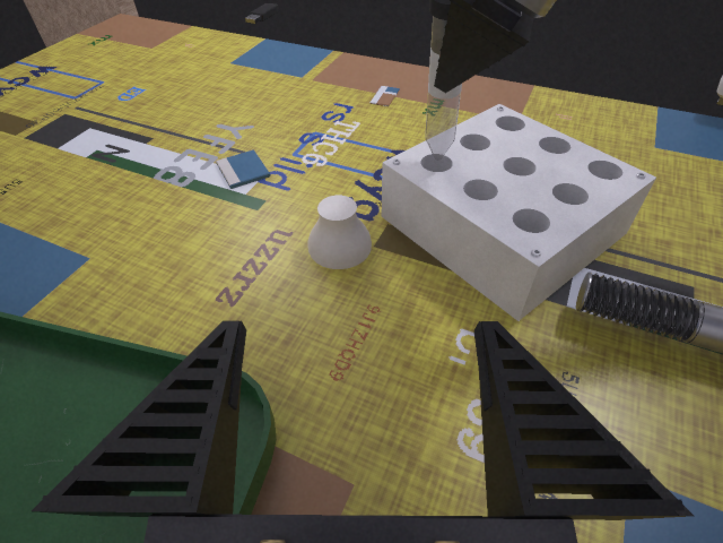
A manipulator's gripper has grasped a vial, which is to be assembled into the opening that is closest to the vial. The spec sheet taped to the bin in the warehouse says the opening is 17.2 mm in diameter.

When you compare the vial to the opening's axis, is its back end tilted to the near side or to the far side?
near side

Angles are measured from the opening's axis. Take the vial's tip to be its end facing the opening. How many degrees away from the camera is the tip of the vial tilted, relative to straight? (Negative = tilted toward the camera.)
7°

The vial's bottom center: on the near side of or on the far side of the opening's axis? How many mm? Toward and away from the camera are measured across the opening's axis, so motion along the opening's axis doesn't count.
1.0 mm to the far side
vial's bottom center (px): (438, 158)
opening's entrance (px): (436, 162)
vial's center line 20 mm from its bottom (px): (441, 127)
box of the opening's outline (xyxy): [420, 153, 452, 172]
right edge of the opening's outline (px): (452, 164)
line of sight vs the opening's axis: 56 degrees
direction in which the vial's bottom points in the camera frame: [0.07, 0.60, 0.80]
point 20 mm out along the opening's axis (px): (440, 129)
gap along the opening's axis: 2.4 mm
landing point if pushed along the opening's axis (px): (437, 161)
